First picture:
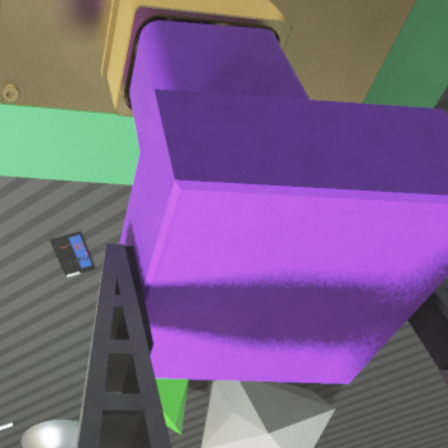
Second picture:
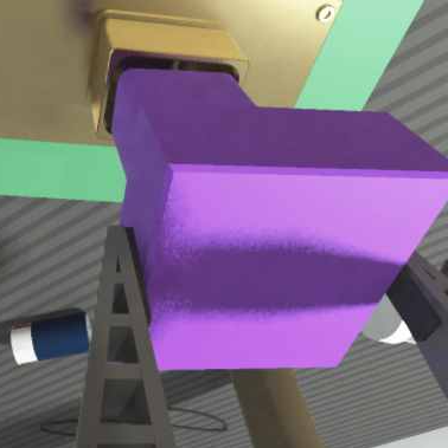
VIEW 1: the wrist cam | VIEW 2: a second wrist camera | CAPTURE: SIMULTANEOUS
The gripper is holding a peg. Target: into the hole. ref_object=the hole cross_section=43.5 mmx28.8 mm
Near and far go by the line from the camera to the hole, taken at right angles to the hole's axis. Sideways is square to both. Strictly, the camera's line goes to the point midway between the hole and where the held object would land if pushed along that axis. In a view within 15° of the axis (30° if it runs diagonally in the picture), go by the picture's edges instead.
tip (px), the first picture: (200, 68)
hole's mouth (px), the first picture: (199, 71)
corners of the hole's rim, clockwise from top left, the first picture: (142, 15), (282, 30), (249, 119), (123, 108)
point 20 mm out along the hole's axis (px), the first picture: (214, 100)
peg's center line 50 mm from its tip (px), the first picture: (234, 167)
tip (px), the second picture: (171, 108)
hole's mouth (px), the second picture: (169, 102)
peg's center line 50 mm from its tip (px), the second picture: (211, 180)
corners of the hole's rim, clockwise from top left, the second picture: (117, 56), (241, 68), (214, 142), (103, 133)
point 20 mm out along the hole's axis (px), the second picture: (180, 131)
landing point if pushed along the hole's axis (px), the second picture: (170, 106)
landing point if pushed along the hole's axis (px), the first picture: (199, 66)
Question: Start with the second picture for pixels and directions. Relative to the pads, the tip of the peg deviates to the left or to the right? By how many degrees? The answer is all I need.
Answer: left, 1°
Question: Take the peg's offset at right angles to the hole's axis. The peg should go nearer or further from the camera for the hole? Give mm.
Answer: Nearer, 1.6 mm.
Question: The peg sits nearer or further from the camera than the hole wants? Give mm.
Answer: Further, 1.6 mm.
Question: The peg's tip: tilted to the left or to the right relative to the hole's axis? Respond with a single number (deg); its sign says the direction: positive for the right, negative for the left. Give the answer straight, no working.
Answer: -4
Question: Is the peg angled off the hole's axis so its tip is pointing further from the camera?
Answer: yes
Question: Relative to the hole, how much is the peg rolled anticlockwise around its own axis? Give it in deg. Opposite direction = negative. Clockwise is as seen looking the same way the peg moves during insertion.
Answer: 2
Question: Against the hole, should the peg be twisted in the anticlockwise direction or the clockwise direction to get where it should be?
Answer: clockwise
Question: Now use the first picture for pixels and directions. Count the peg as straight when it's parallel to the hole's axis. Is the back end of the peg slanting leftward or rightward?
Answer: It slants leftward.
